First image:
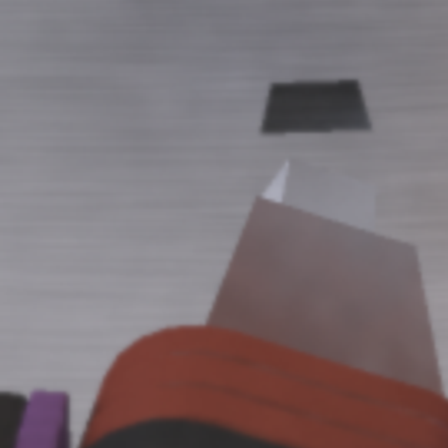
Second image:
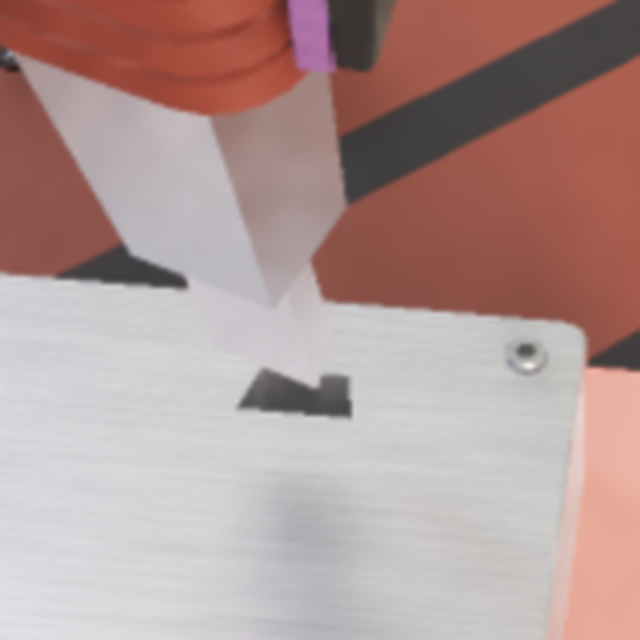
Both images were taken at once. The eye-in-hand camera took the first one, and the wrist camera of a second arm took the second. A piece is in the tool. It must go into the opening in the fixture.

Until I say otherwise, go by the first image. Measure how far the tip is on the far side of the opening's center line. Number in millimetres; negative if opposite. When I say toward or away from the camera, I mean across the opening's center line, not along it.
+5

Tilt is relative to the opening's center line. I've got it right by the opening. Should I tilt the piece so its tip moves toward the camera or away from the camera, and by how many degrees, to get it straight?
Tip away from the camera, 7°

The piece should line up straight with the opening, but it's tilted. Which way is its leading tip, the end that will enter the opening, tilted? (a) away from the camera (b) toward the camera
b

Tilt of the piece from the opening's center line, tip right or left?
Right

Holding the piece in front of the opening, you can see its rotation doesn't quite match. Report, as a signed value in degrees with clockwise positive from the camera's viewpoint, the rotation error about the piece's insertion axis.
+21 degrees

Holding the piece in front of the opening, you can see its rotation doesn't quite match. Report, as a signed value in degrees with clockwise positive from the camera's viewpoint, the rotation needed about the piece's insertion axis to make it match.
-21 degrees
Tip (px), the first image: [324, 193]
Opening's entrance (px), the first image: [315, 107]
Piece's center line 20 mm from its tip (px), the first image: [310, 297]
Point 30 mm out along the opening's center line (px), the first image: [316, 199]
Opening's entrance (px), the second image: [299, 392]
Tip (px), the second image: [280, 347]
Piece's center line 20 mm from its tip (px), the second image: [230, 203]
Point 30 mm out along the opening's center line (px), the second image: [261, 157]
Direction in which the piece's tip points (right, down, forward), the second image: [0.05, 0.54, 0.84]
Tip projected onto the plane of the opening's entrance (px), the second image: [295, 435]
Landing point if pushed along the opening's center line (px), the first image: [323, 156]

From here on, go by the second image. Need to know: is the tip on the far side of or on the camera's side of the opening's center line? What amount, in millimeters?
5 mm to the camera's side
